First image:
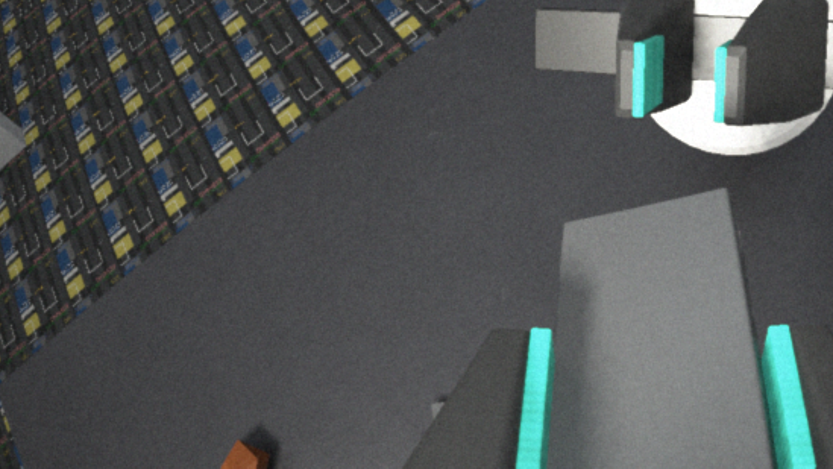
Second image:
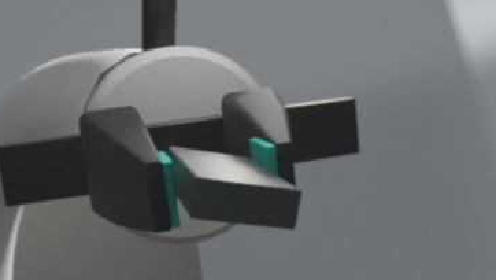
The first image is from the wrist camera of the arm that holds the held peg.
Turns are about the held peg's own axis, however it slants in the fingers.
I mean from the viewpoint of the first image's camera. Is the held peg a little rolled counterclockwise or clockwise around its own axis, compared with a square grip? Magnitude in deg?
16° counterclockwise
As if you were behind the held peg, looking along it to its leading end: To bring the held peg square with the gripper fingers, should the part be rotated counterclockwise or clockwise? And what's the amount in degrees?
16° clockwise
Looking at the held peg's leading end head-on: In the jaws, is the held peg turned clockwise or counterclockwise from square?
clockwise
